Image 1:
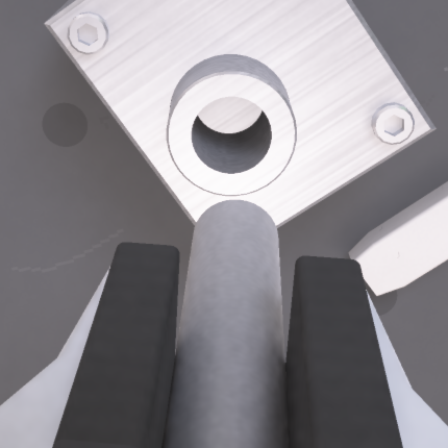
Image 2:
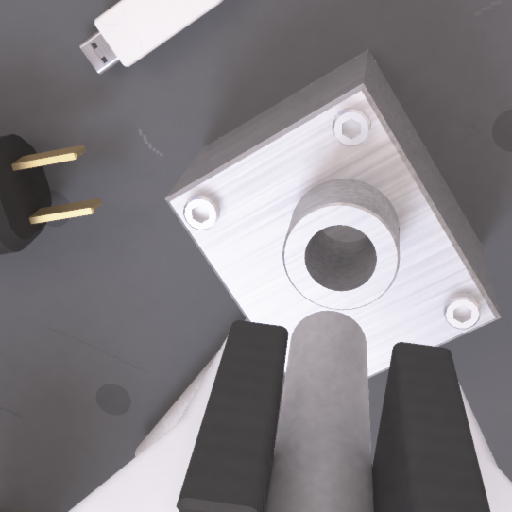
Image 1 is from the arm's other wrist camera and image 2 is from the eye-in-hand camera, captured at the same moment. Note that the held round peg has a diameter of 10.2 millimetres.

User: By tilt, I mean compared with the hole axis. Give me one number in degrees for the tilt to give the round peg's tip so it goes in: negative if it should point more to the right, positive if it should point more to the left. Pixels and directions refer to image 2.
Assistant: -2°
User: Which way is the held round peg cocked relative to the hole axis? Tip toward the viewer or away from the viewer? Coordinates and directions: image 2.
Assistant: Away
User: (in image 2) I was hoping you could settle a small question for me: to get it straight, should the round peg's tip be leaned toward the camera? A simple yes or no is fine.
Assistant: Yes
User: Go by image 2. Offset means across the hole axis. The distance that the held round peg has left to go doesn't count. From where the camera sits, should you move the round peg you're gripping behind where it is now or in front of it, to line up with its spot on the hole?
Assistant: Behind
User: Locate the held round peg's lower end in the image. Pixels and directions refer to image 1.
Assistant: (235, 238)
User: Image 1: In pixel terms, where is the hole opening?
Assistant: (231, 135)
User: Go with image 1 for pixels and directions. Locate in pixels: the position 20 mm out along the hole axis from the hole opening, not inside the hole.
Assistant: (234, 177)
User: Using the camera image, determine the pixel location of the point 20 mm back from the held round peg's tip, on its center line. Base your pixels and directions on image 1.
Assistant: (231, 325)
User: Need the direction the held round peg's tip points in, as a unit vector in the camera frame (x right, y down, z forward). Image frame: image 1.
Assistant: [0.10, -0.33, 0.94]
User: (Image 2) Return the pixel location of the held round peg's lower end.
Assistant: (328, 345)
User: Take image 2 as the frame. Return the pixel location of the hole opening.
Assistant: (340, 258)
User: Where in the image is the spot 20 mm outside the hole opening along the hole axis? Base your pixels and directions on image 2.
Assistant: (332, 311)
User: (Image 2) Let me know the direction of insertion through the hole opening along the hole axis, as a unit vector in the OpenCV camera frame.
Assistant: [0.14, -0.37, 0.92]
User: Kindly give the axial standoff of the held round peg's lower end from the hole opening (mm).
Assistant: 35
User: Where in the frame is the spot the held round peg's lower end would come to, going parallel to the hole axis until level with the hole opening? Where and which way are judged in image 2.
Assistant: (342, 245)
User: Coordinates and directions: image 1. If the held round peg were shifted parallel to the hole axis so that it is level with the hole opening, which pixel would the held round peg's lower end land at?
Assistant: (230, 151)
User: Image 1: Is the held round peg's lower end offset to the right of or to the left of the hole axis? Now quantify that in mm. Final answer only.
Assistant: 0 mm
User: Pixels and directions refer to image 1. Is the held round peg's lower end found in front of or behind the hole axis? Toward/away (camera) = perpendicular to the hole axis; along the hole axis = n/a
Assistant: Behind
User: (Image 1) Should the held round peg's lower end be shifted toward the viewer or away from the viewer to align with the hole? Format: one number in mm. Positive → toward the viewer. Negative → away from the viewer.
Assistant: 3
